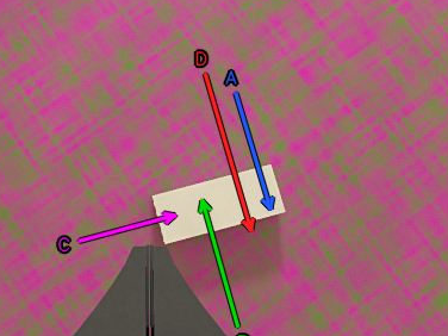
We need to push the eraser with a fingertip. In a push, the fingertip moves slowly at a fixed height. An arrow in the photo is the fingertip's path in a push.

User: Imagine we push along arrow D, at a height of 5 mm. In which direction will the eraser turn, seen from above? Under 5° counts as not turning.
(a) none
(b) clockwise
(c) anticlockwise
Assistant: b
